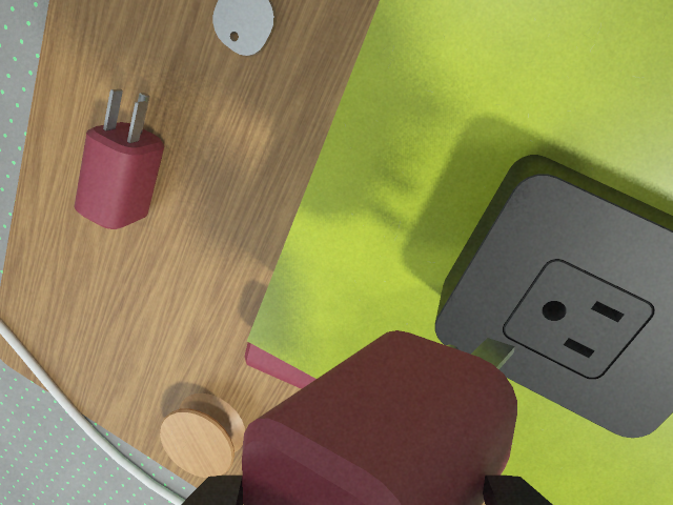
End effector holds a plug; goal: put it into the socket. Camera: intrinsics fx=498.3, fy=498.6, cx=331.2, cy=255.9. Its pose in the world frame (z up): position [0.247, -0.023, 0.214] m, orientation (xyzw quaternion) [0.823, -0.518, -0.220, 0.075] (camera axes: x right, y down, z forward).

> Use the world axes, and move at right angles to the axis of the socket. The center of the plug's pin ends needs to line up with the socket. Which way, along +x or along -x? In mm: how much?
+x, 11 mm
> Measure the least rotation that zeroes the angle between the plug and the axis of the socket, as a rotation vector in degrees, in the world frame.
[21, 5, 0]
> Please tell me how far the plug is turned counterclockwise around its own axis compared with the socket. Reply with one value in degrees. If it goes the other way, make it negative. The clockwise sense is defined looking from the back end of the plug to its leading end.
22
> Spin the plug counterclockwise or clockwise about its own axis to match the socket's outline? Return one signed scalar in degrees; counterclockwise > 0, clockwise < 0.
-22
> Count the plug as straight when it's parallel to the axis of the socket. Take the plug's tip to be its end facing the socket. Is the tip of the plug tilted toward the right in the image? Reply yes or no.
yes
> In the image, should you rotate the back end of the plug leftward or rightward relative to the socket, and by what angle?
Rightward, 20°
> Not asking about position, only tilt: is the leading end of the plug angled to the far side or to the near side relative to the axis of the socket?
far side
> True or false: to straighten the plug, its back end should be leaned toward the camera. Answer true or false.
false
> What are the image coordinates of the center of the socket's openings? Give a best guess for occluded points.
(574, 321)
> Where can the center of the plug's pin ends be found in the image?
(476, 361)
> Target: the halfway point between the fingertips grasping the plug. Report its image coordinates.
(363, 483)
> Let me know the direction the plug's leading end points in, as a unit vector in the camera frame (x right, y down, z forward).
[0.61, -0.24, 0.76]
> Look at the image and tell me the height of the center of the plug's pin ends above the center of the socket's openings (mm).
24 mm
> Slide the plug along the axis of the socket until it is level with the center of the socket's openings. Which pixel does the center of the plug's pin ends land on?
(478, 314)
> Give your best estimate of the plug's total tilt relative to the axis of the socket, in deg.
21°
